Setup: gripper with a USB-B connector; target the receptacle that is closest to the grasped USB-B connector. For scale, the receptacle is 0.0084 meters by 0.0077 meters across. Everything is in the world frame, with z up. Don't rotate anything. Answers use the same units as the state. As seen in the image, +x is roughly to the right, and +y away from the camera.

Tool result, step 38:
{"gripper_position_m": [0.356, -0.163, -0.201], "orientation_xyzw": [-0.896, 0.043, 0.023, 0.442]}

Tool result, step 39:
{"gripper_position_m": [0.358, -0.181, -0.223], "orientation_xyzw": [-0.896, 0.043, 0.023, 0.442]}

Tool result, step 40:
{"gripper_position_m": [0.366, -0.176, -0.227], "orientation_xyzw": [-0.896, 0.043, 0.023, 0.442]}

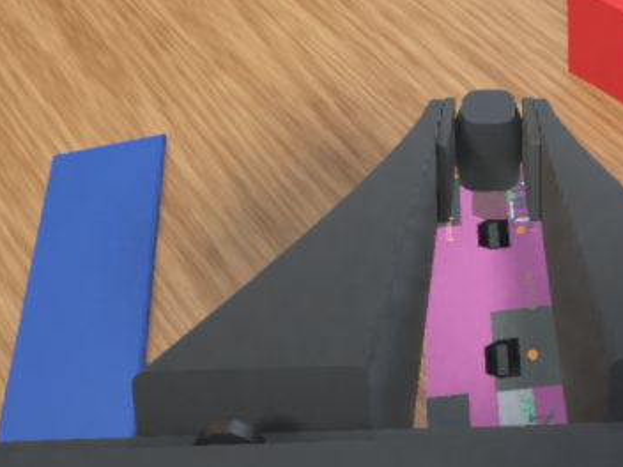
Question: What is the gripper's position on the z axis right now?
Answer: -0.227
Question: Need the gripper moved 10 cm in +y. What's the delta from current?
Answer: [0.000, 0.100, 0.000]
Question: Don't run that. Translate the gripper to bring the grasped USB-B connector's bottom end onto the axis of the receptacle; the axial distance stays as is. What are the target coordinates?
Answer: [0.365, -0.171, -0.227]
